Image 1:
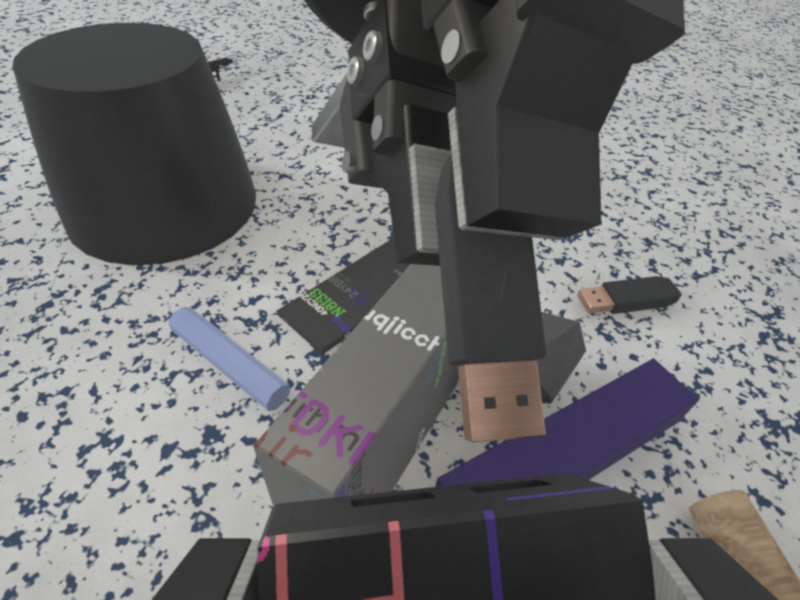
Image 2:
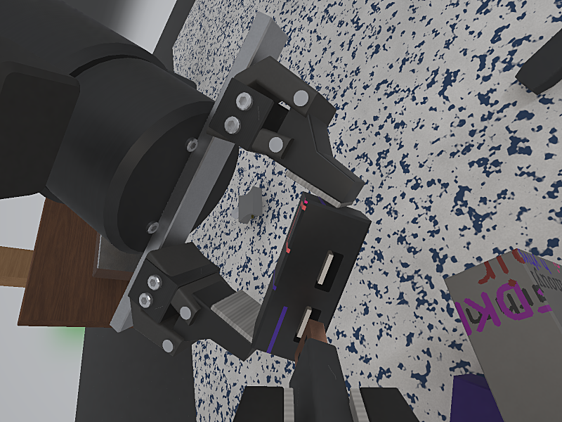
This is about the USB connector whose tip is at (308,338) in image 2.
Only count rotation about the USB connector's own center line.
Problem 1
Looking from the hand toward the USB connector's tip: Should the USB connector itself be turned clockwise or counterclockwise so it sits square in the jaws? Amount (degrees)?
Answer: 19 degrees counterclockwise
